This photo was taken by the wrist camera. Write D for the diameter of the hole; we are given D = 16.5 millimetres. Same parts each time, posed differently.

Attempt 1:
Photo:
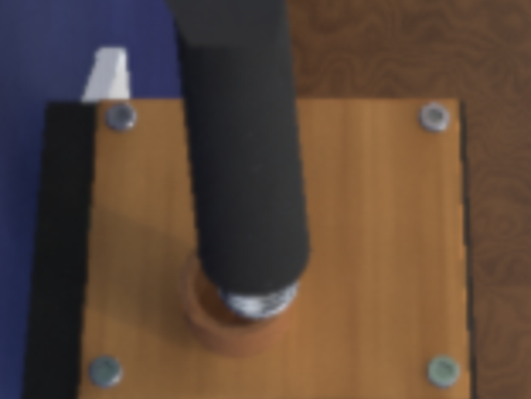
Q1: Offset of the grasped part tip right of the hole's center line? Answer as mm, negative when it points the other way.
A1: 4
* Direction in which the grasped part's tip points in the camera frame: [0.01, 0.50, 0.87]

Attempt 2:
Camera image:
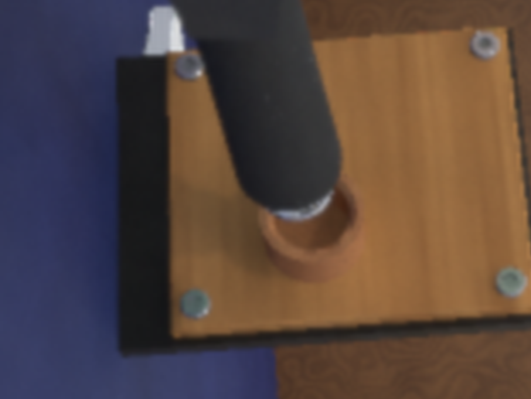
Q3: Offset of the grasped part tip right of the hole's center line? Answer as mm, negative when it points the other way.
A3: -3
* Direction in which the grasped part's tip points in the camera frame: [0.09, 0.28, 0.96]

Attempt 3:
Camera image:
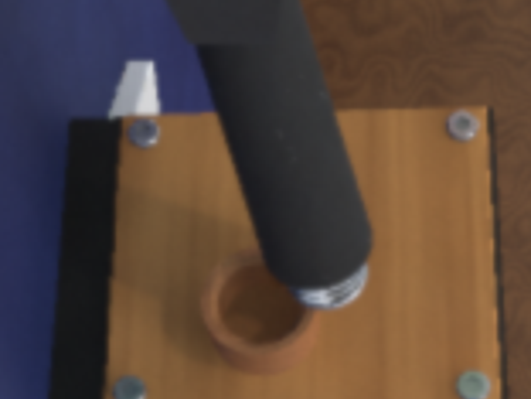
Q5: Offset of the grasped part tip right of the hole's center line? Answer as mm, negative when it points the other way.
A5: 14
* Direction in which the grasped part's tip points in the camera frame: [0.17, 0.48, 0.86]

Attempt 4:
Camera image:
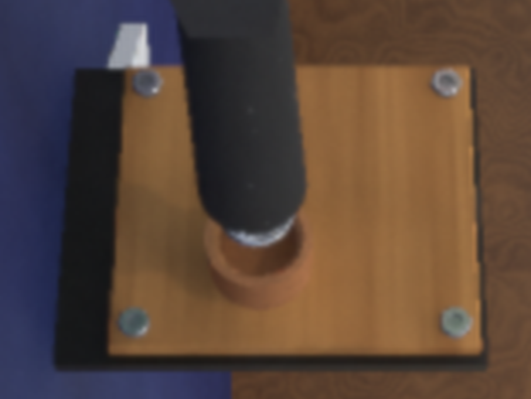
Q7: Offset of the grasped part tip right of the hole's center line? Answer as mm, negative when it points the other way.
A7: 0
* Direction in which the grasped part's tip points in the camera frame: [0.00, 0.34, 0.94]

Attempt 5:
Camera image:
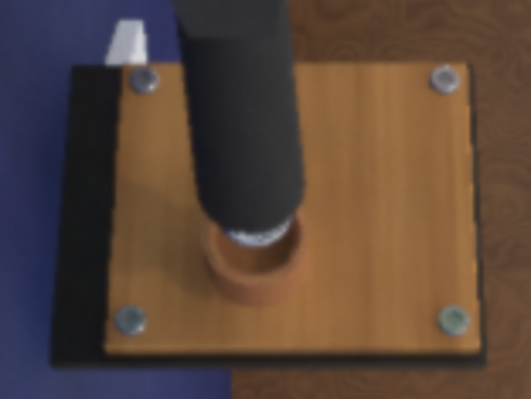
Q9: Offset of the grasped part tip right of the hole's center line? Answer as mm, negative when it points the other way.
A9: 0
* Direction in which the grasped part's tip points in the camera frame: [0.00, 0.34, 0.94]

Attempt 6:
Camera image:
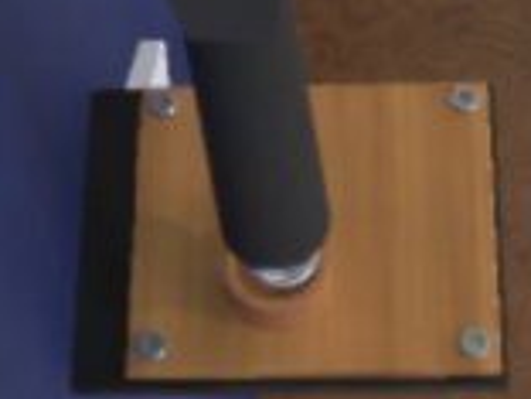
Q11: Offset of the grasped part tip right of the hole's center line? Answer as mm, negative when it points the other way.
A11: 2
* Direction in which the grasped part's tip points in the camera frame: [0.06, 0.43, 0.90]

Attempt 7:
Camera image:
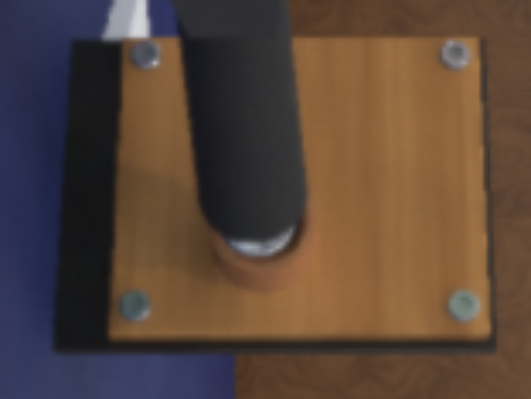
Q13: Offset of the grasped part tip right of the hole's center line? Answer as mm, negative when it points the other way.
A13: -1
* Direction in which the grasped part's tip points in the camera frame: [0.00, 0.36, 0.93]

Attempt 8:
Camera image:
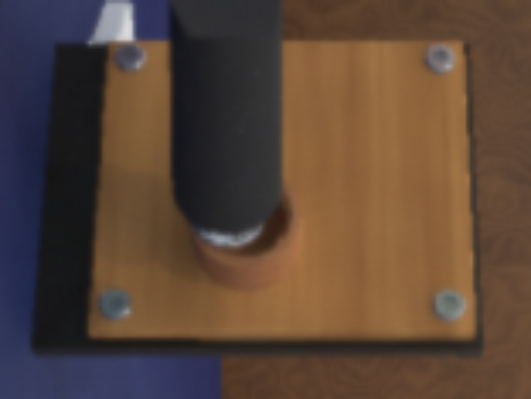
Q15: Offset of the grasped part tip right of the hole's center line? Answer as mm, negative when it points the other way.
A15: -3
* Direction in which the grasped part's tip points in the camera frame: [-0.07, 0.34, 0.94]
